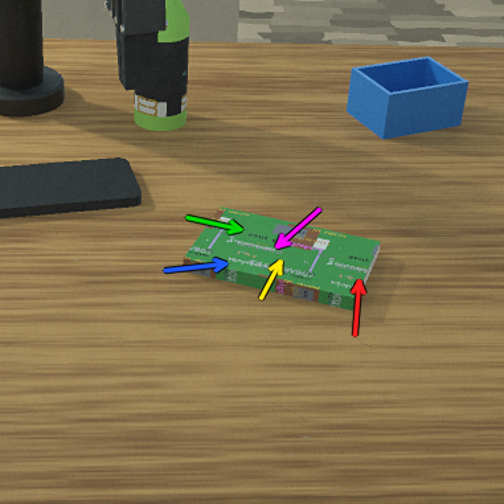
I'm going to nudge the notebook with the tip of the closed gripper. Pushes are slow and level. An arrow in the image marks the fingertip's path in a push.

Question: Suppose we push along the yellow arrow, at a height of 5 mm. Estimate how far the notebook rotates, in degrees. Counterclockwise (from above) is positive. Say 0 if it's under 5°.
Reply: 0
